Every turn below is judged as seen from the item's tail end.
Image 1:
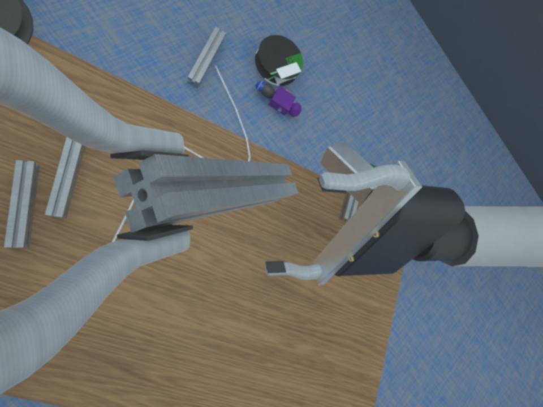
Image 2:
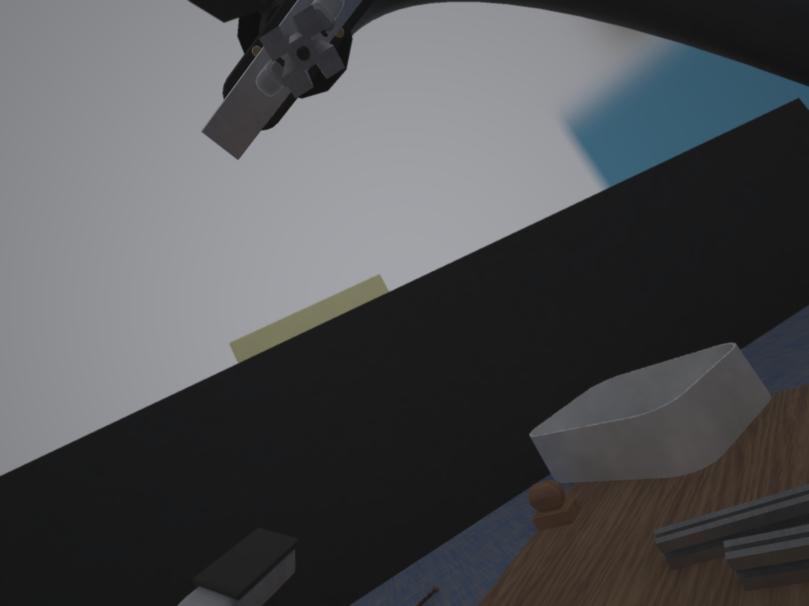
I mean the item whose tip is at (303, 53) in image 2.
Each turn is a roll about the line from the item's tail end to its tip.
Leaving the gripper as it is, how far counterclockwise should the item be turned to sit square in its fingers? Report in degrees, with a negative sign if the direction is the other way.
-18
